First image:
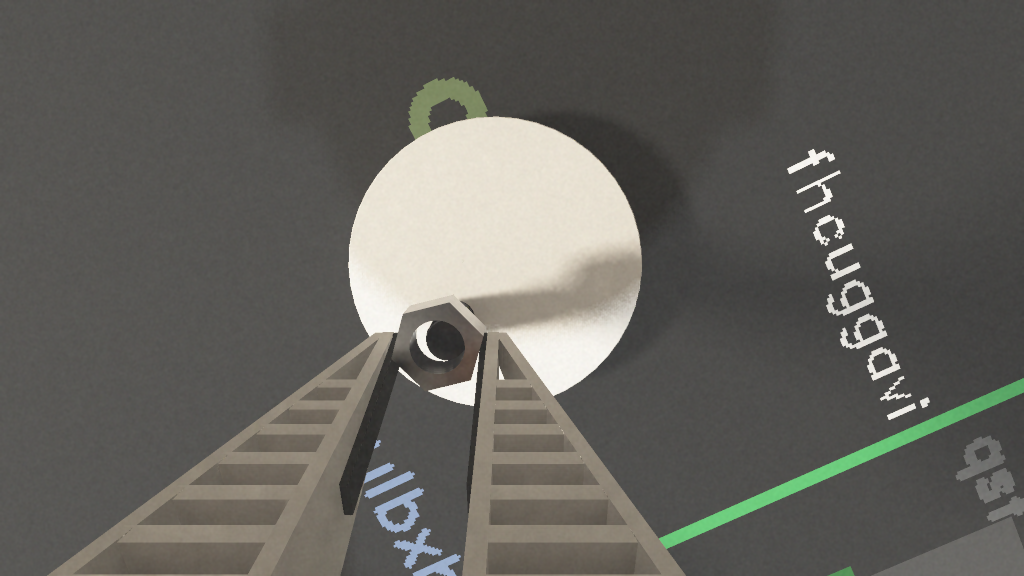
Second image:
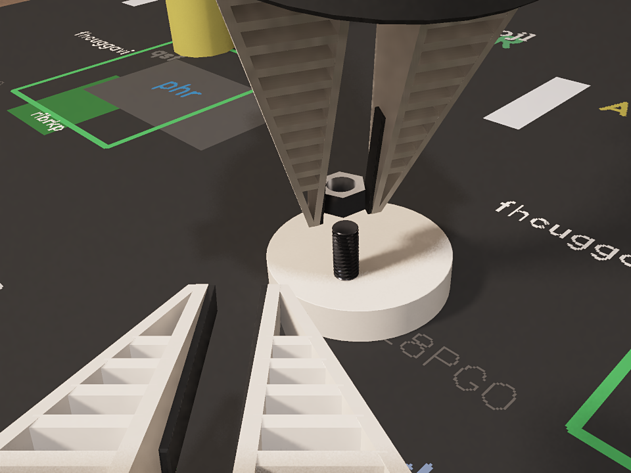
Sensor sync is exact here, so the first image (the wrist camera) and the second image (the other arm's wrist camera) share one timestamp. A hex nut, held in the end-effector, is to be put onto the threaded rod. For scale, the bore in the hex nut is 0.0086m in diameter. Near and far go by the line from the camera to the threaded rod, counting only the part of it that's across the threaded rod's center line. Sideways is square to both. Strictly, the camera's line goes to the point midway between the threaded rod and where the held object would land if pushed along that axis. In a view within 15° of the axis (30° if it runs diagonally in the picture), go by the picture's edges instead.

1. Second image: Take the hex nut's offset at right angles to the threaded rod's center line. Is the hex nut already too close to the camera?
No
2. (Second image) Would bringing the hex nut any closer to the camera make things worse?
No
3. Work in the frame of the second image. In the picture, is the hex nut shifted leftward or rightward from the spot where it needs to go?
It's shifted leftward.
